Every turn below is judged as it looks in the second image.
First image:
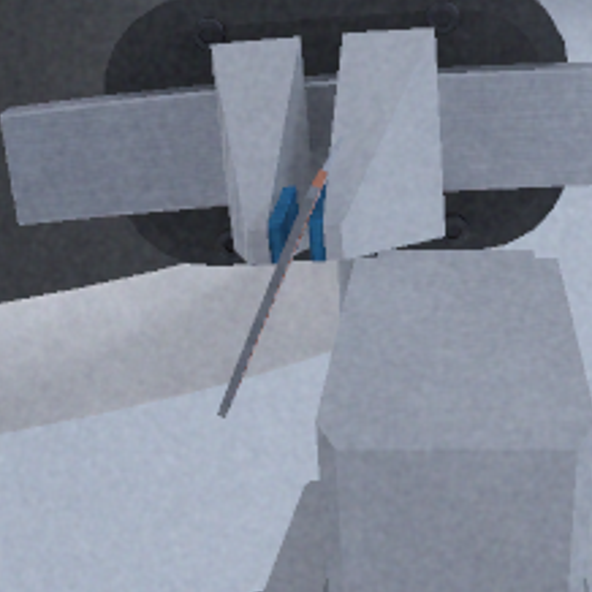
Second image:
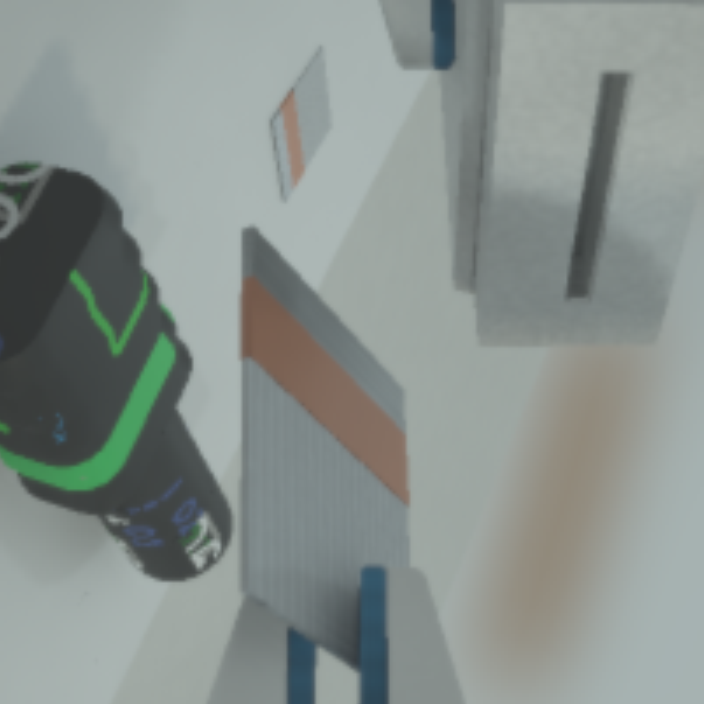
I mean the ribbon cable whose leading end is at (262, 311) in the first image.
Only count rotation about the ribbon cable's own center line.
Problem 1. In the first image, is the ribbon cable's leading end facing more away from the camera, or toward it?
Toward
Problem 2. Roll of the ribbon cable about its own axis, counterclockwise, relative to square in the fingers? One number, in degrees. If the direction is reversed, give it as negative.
27.2
